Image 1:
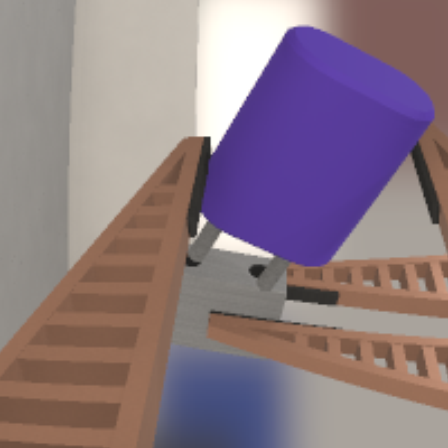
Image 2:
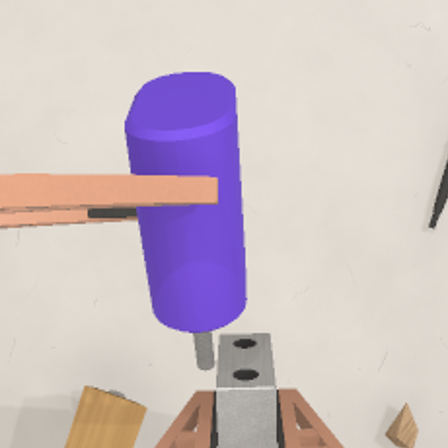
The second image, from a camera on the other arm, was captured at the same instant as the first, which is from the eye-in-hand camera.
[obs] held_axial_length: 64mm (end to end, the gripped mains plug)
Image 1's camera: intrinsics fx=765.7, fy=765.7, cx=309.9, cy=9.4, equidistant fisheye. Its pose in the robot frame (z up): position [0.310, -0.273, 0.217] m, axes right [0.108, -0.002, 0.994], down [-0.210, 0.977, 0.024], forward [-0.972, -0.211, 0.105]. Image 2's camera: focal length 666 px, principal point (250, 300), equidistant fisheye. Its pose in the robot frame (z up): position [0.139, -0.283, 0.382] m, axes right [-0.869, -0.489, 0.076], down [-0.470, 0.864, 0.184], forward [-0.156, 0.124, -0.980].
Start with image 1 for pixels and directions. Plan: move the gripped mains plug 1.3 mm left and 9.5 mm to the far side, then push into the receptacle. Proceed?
Not yet. Swing the gripped mains plug's back end 17° left, pivoting on its tip. Then make that move, and slide it straight in.
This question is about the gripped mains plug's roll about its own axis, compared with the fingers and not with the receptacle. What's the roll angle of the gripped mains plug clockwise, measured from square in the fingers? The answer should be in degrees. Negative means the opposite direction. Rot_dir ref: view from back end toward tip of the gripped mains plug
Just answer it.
1
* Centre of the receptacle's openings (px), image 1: (225, 265)
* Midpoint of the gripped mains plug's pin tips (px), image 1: (229, 272)
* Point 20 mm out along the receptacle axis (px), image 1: (238, 204)
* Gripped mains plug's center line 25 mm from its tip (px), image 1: (277, 201)
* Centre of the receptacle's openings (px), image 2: (245, 358)
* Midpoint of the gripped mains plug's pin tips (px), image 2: (207, 340)
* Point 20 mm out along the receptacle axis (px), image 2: (243, 284)
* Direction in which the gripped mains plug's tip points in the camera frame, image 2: [0.04, 0.79, 0.61]
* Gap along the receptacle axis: 5.5 mm
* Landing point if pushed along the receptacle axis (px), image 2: (208, 360)
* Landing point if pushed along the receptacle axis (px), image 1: (225, 288)
